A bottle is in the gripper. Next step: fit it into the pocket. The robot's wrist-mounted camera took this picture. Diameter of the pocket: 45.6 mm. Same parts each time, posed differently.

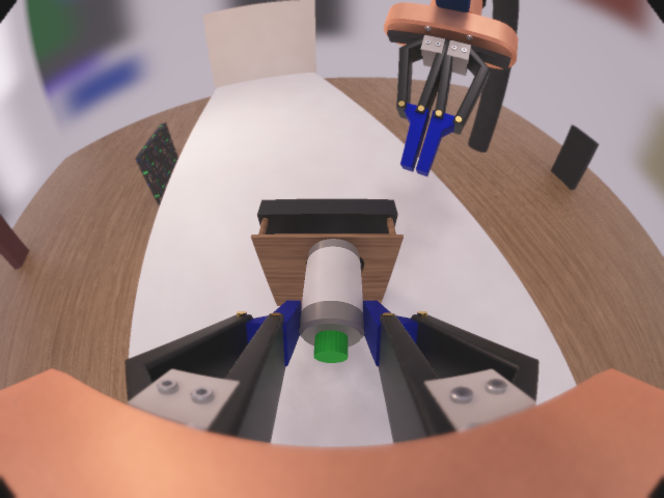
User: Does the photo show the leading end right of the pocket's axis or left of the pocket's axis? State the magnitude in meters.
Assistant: Left, 0.0008 m

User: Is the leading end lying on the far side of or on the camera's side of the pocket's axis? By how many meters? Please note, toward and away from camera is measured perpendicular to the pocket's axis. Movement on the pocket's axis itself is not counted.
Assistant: Camera's side, 0.0168 m

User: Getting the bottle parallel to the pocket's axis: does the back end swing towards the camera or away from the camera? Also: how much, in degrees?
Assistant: Away, 6 deg

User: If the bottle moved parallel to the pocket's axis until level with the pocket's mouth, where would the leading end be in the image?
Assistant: [333, 253]

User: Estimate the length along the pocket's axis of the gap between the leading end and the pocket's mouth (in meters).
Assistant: 0.0020 m

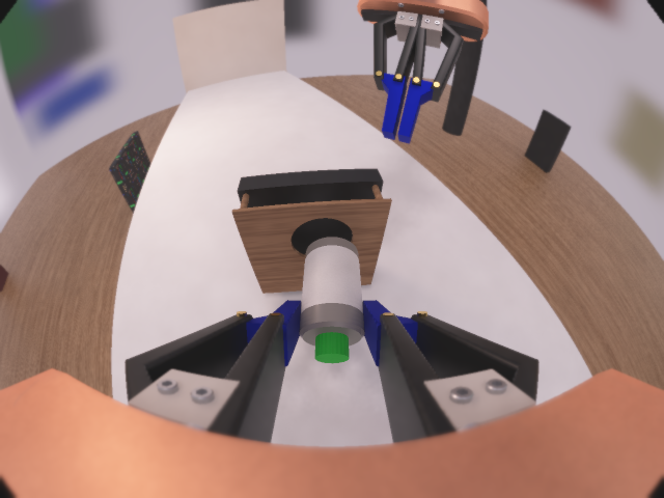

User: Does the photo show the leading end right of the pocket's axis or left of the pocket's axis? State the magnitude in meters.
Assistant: Right, 0.0057 m

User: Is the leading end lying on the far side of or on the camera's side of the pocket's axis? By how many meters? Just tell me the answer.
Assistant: Far side, 0.0011 m

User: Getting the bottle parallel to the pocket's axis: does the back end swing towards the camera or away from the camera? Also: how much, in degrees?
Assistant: Away, 3 deg

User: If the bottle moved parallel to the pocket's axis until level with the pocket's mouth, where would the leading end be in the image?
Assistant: [330, 241]

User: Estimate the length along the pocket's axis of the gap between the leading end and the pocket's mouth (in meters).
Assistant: 0.0117 m
